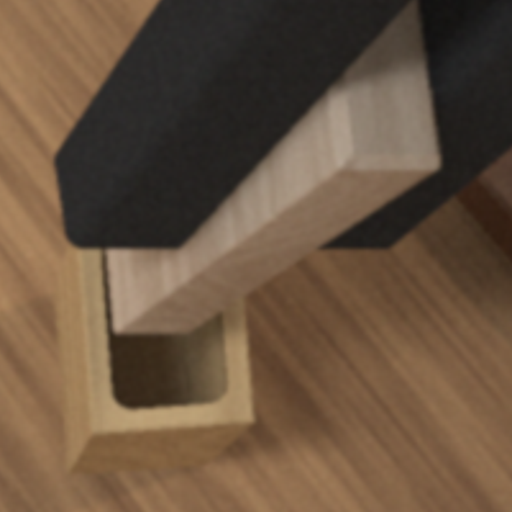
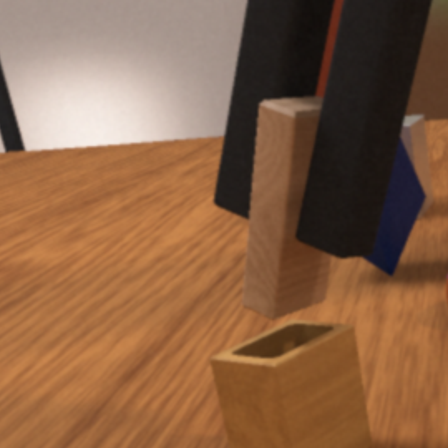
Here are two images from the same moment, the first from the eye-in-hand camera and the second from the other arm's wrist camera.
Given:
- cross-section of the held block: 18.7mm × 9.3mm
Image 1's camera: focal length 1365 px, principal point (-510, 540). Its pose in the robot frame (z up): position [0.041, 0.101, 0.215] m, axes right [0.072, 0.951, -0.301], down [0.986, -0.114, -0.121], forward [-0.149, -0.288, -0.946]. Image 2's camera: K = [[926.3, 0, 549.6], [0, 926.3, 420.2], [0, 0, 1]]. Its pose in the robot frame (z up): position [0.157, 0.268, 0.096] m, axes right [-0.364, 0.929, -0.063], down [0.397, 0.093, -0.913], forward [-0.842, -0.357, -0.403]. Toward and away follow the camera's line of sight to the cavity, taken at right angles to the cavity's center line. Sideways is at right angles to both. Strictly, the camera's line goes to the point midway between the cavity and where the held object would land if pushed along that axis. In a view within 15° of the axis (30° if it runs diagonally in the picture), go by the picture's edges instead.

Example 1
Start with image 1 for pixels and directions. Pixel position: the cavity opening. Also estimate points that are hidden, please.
(163, 318)
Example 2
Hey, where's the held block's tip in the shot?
(141, 262)
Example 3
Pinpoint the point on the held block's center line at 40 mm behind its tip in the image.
(343, 98)
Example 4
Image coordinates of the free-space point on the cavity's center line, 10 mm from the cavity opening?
(177, 295)
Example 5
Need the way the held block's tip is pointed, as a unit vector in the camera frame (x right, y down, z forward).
[0.00, 0.18, 0.98]
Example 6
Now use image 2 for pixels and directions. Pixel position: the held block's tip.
(284, 305)
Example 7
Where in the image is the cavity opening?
(284, 340)
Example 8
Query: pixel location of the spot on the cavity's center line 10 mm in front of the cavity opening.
(276, 297)
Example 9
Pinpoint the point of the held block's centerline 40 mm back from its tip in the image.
(304, 131)
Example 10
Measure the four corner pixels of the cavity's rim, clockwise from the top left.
(226, 354), (293, 322), (338, 326), (274, 359)
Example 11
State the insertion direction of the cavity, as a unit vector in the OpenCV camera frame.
[0.06, 0.91, 0.40]
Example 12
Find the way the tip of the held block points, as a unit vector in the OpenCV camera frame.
[-0.24, 0.85, 0.47]
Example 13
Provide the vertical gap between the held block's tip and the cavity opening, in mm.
6.3 mm
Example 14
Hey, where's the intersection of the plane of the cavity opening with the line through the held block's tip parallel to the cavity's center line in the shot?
(289, 331)
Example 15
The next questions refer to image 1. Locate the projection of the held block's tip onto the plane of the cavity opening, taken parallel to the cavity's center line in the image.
(134, 278)
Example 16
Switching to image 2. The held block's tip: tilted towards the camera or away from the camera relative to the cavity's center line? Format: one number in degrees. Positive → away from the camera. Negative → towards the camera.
10
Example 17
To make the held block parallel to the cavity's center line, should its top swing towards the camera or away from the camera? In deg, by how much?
Away, 10°
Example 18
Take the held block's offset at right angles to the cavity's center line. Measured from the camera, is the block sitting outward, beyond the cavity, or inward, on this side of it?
Outward
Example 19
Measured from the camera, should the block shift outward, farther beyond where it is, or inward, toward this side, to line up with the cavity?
Inward
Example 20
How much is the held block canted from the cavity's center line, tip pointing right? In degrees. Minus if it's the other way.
-15
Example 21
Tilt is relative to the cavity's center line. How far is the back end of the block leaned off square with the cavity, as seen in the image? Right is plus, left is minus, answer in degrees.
15°
